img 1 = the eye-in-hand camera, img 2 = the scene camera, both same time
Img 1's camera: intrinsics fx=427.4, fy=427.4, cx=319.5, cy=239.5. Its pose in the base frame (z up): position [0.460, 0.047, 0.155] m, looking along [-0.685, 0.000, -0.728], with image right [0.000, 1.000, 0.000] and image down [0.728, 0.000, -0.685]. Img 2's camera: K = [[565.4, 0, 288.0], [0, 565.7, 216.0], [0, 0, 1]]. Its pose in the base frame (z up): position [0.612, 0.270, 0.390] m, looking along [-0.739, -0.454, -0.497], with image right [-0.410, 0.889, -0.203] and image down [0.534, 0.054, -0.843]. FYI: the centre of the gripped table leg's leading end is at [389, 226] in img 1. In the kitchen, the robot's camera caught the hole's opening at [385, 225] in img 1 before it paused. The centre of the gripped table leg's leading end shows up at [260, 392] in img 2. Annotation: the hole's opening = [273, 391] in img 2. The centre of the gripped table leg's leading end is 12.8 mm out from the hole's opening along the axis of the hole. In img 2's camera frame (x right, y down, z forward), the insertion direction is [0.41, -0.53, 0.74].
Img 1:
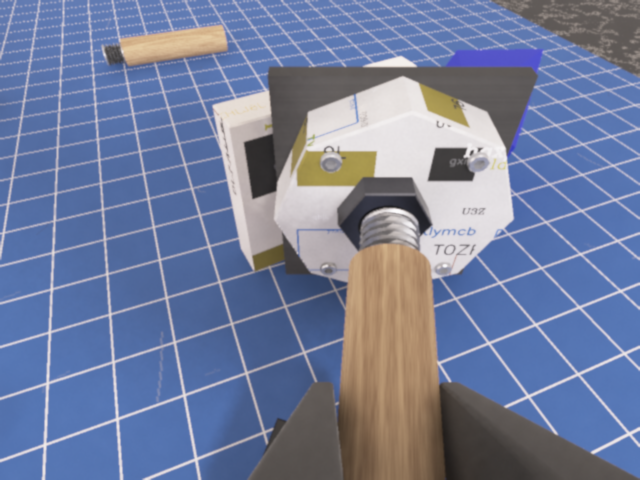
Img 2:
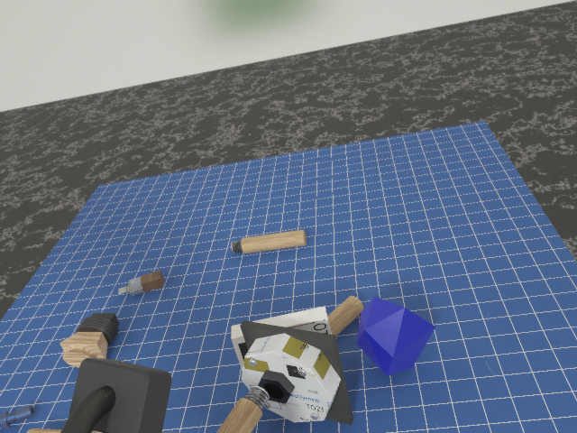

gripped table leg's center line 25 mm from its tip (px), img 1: [389, 305]
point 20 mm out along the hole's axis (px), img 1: [392, 275]
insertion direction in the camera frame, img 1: [0.00, -0.73, 0.69]
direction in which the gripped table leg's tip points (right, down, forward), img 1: [0.11, -0.77, 0.63]
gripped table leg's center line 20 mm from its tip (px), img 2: [246, 413]
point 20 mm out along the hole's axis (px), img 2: [262, 411]
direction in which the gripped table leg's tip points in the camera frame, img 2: [0.49, -0.58, 0.65]
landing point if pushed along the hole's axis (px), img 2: [268, 379]
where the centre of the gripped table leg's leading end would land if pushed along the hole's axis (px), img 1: [384, 195]
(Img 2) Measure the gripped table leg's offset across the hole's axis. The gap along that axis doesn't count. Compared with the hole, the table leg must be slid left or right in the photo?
Right
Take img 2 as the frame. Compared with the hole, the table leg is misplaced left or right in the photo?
Left
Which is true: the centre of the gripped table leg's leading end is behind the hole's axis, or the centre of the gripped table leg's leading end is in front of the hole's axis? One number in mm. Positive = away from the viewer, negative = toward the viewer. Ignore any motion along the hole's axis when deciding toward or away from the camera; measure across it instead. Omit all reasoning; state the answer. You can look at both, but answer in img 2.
-9.7
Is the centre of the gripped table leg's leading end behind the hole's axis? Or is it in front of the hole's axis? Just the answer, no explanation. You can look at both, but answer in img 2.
in front
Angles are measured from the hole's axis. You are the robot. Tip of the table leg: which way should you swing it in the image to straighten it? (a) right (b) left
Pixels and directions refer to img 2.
b
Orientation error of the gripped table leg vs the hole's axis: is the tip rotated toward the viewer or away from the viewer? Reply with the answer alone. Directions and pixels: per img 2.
toward
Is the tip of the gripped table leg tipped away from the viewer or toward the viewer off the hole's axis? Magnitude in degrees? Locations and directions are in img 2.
7° toward
